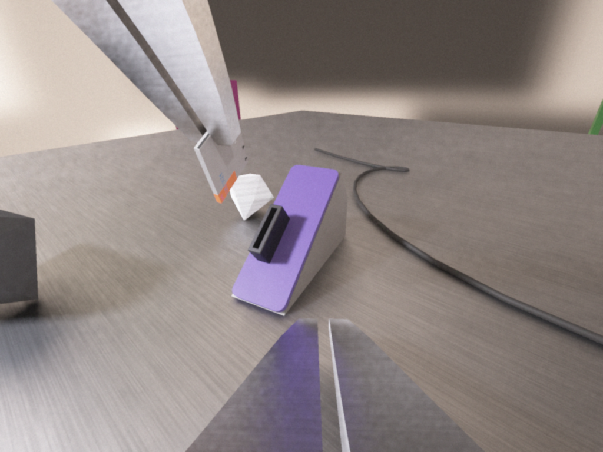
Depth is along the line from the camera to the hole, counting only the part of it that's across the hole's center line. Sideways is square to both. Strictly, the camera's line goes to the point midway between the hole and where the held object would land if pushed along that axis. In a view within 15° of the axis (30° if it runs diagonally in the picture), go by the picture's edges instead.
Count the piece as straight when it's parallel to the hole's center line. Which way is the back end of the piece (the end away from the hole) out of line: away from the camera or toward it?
Toward it
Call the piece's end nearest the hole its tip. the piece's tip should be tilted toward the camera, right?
yes
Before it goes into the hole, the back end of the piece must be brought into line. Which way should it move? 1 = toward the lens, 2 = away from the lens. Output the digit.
2
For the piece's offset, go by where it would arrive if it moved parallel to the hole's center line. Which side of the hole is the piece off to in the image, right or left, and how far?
Right, 1.2 mm
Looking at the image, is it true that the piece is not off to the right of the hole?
No
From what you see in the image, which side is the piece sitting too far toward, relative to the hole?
The right
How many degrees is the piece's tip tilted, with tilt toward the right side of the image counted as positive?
-12°
